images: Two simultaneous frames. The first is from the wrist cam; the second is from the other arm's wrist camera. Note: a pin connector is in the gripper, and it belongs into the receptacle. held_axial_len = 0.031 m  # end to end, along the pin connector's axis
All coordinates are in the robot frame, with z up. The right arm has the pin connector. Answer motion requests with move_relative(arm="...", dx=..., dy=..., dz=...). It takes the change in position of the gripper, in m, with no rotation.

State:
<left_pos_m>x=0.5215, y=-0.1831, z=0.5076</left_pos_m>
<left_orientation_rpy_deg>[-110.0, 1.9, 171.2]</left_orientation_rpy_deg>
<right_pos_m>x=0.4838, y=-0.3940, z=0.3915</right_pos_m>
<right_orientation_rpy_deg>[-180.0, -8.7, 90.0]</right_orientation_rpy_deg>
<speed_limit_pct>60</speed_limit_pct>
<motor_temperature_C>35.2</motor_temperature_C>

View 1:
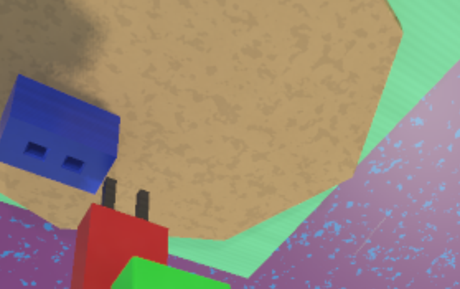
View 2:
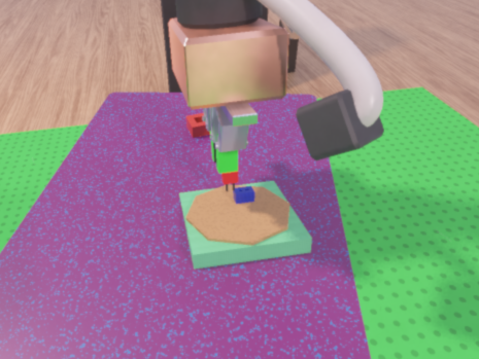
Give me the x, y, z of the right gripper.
x=0.4838, y=-0.3940, z=0.3915

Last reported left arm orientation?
[-110.0, 1.9, 171.2]
